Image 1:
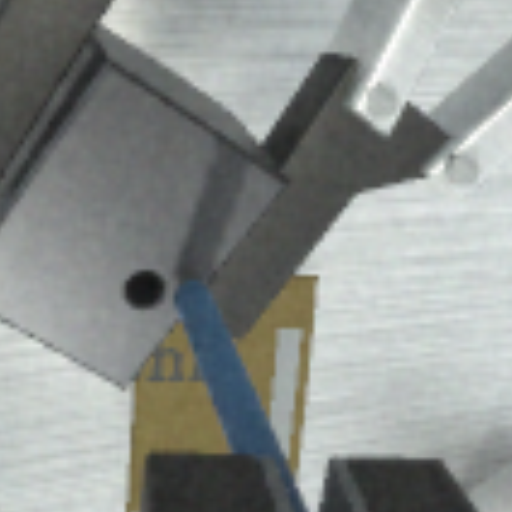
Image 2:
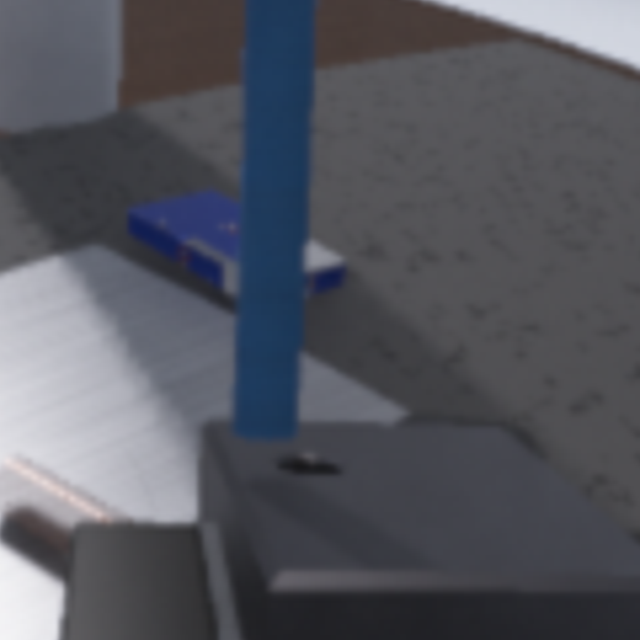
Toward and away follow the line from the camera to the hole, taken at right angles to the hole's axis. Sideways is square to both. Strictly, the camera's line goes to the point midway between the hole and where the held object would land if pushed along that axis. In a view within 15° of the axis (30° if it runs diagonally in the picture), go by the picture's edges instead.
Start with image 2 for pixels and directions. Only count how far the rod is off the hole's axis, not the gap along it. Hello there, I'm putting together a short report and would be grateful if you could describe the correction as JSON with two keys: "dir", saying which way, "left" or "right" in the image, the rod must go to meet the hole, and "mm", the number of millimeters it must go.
{"dir": "right", "mm": 3.3}
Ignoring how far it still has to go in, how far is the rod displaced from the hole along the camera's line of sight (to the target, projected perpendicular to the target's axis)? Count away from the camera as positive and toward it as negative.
-3.9 mm
